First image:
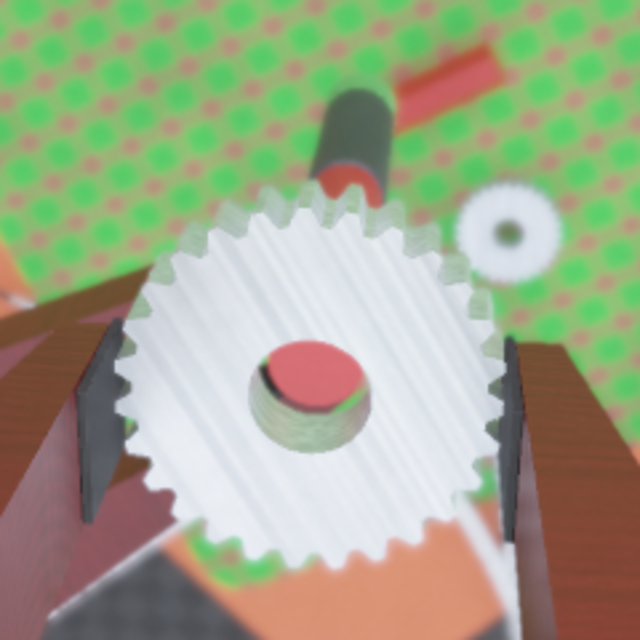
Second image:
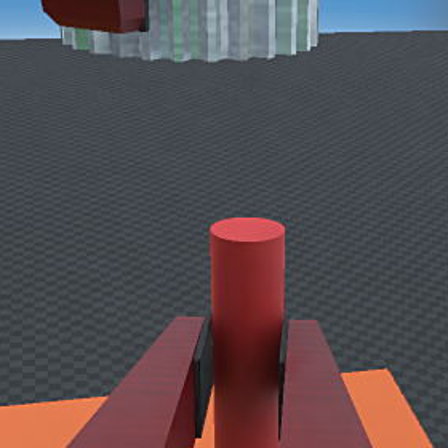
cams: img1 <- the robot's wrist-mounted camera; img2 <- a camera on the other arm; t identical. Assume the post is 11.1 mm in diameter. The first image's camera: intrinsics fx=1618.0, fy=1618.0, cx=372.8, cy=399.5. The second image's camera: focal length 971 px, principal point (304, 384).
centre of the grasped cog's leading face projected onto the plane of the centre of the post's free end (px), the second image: (195, 213)
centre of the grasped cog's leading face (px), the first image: (316, 361)
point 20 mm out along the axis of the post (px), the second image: (247, 90)
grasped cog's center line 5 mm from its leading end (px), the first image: (312, 381)
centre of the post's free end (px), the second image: (247, 229)
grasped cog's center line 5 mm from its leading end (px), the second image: (190, 1)
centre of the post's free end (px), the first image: (316, 361)
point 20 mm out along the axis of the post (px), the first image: (303, 436)
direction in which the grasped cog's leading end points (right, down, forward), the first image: [0.04, -0.41, 0.91]
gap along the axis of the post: 25.6 mm
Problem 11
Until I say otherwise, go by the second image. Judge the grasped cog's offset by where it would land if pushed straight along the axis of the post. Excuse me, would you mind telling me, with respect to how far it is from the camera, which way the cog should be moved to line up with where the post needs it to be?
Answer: Nearer the camera
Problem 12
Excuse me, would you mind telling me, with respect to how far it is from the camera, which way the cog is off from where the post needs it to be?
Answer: Too far from the camera
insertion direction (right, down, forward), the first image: [0.04, -0.41, 0.91]
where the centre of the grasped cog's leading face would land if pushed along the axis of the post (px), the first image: (332, 272)
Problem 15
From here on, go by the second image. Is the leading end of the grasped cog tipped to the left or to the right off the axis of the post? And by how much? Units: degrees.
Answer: 0.0°
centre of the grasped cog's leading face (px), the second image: (191, 39)
